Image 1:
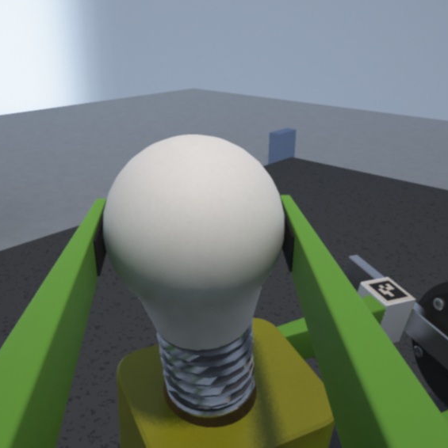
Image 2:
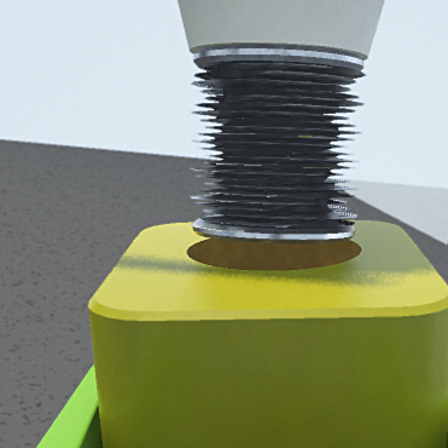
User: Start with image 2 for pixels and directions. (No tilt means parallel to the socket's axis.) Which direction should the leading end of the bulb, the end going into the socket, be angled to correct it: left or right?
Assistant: right

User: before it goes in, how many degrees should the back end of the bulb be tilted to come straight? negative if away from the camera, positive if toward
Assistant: +7°

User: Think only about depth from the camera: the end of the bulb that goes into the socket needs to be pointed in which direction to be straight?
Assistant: Away from the camera
